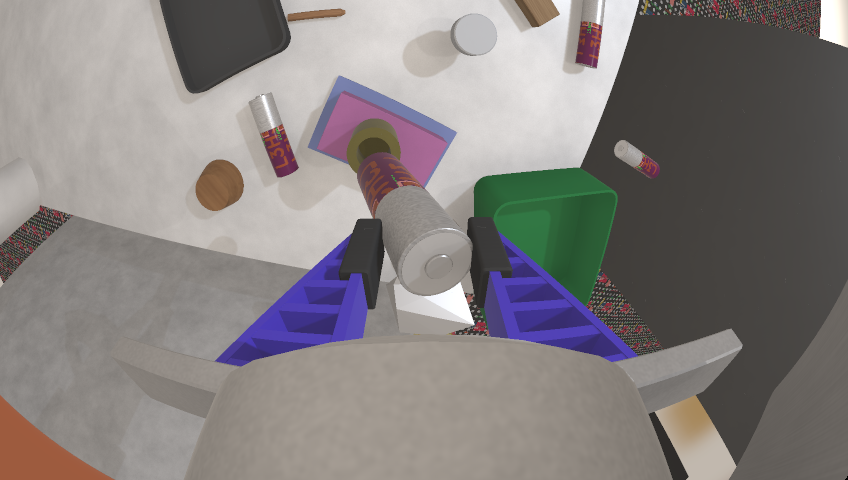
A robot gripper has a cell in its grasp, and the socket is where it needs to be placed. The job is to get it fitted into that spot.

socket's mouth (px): x=373, y=153
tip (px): x=380, y=174
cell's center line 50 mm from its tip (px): x=413, y=227
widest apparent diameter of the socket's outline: 34 px
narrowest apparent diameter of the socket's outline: 33 px
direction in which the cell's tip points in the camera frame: [-0.32, -0.50, 0.81]
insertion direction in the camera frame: [-0.13, -0.53, 0.84]
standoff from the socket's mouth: 66 mm
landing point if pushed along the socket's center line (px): x=379, y=139
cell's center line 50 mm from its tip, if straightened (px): x=381, y=232

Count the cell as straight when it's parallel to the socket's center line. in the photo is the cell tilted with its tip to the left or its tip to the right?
left

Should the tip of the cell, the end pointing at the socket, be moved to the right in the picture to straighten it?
Yes

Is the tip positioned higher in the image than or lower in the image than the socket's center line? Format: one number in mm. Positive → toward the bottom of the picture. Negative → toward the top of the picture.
-9

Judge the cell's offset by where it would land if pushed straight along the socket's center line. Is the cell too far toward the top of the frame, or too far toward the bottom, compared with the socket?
Too far toward the top
